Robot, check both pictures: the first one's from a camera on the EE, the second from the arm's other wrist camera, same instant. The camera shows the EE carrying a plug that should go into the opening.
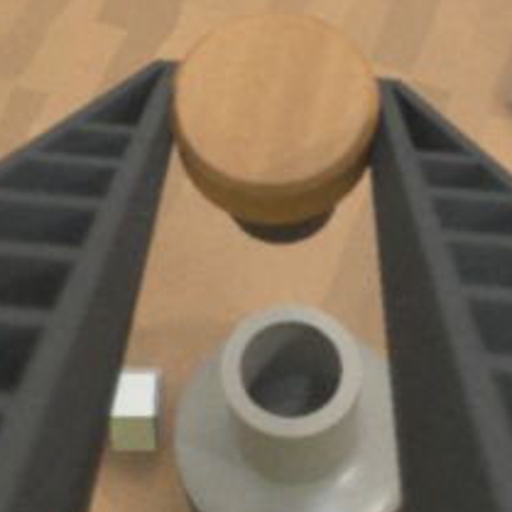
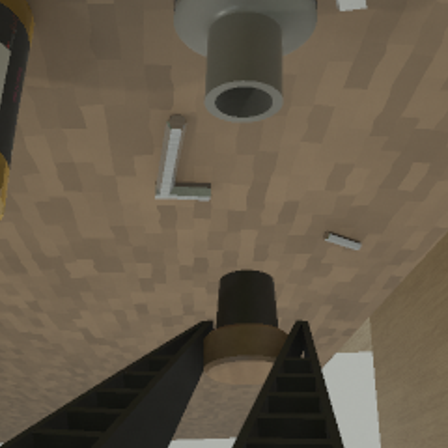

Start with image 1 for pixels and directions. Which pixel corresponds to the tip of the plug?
(281, 191)
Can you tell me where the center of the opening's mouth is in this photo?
(290, 368)
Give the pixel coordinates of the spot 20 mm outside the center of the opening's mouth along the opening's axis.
(287, 317)
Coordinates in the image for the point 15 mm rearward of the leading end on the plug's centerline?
(276, 138)
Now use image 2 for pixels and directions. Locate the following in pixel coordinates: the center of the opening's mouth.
(243, 102)
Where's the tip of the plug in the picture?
(246, 281)
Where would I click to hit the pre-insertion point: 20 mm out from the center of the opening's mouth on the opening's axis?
(243, 162)
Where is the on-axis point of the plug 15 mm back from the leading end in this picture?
(247, 334)
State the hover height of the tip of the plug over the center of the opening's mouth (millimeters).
55
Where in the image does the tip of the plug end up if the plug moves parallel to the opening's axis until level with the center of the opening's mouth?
(244, 104)
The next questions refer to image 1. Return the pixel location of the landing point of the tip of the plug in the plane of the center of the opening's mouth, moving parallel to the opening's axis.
(290, 361)
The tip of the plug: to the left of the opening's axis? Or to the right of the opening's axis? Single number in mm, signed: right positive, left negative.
0
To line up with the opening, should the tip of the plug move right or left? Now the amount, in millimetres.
0 mm
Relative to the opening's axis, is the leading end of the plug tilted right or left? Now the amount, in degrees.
1° right
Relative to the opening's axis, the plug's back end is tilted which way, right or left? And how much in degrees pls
1° left
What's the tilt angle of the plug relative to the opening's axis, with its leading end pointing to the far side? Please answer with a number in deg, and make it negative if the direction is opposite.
7
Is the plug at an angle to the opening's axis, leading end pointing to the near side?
no
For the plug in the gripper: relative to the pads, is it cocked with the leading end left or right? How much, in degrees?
5° right
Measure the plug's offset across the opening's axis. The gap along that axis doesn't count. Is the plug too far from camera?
Yes
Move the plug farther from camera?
No
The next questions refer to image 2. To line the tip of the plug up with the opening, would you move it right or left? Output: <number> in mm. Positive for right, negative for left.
0
